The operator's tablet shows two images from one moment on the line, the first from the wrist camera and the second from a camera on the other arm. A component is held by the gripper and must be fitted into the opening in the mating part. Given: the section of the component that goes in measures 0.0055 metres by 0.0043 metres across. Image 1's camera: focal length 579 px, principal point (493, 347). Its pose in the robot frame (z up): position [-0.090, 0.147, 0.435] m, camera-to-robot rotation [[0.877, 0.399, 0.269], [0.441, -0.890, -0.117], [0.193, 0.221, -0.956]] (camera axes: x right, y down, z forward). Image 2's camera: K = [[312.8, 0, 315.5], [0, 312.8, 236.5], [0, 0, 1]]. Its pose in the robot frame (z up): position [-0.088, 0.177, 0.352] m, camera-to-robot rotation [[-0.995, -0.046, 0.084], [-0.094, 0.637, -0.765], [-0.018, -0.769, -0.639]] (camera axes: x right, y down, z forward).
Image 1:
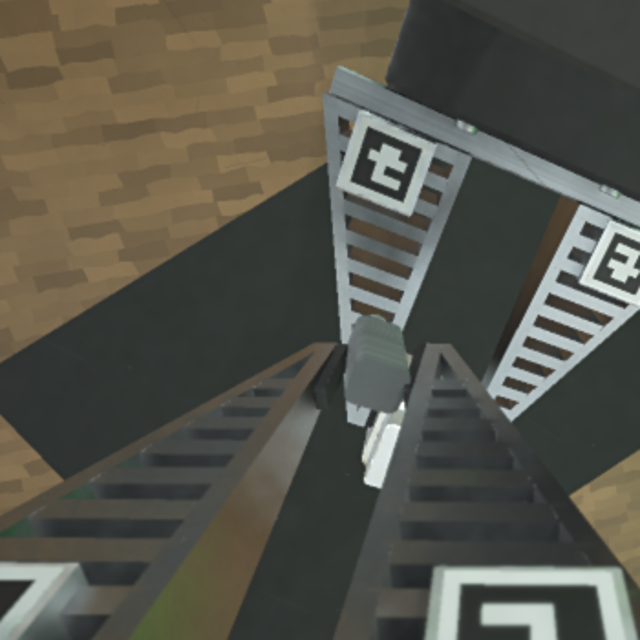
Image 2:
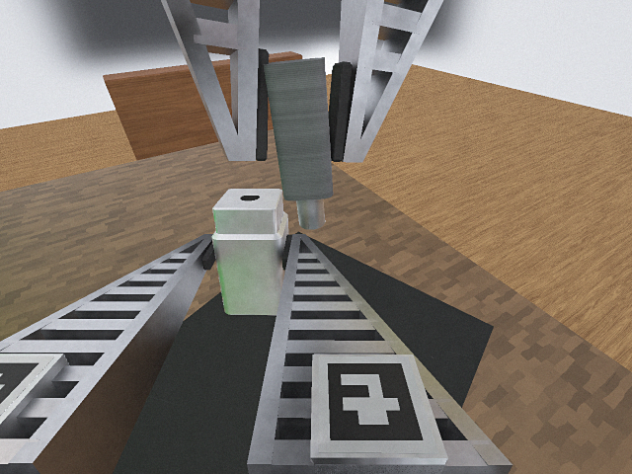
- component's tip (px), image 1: (374, 326)
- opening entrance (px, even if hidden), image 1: (411, 465)
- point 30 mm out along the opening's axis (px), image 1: (406, 552)
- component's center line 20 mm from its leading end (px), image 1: (376, 363)
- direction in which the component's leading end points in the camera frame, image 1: [-0.20, -0.37, 0.91]
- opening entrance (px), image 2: (249, 197)
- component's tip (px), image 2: (312, 223)
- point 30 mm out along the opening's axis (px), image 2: (239, 96)
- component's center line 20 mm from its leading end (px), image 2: (301, 125)
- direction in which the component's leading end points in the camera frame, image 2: [0.09, 0.85, 0.53]
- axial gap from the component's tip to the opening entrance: 0.007 m
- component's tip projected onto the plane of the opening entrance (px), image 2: (312, 252)
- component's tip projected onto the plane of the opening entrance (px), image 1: (377, 314)
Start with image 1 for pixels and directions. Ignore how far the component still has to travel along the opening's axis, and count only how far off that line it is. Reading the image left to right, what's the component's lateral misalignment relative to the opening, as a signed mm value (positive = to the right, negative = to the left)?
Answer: -12 mm
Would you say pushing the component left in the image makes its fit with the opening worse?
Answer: Yes
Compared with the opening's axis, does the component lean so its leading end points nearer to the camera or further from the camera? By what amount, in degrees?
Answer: 4 deg further
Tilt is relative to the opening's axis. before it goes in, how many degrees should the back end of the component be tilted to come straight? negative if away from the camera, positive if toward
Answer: -4°
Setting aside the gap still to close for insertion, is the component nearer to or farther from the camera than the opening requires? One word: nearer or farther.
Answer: nearer
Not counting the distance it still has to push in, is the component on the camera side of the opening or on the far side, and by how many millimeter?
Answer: On the camera side, 40 mm.
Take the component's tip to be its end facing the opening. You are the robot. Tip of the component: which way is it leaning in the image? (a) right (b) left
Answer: b
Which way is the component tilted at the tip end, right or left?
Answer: Left
